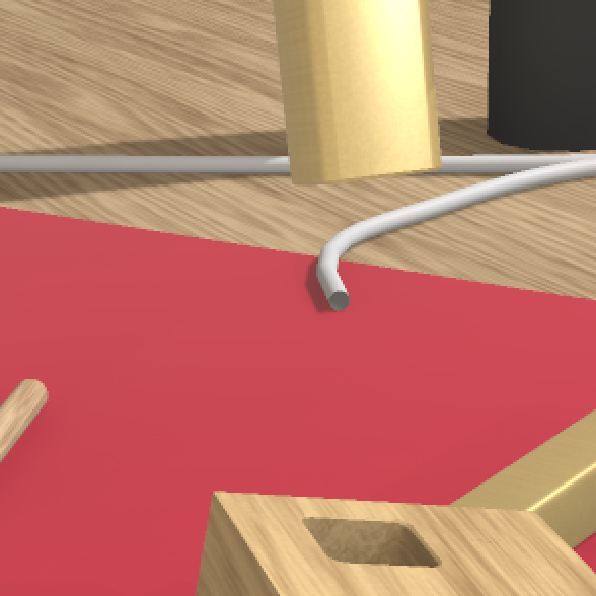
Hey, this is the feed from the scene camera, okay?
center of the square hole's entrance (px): (370,539)
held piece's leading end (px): (365,178)
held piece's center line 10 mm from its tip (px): (357,92)
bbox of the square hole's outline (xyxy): [298, 513, 443, 566]
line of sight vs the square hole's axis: 69°
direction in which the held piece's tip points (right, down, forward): [0.11, 0.95, 0.29]
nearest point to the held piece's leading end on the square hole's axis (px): (444,189)
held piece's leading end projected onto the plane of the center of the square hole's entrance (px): (297,531)
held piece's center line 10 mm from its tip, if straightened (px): (382,94)
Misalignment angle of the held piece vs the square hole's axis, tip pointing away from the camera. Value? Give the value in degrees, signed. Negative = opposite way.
-9
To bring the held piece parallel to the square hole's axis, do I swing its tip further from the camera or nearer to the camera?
further
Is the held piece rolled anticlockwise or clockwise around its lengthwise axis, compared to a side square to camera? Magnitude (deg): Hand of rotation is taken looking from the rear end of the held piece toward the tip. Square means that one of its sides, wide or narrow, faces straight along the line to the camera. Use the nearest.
19° anticlockwise
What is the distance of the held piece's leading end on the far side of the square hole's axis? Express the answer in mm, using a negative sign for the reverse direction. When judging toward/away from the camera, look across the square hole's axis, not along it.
-3
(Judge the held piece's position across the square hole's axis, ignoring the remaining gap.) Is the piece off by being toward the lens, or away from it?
Toward the lens, 3 mm.
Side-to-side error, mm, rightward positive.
-10 mm
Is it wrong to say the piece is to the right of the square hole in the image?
Yes
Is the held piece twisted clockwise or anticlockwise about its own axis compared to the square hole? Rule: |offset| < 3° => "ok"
ok
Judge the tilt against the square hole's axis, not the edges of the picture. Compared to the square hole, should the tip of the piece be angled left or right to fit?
Left.
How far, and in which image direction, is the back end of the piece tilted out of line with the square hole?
17° to the left
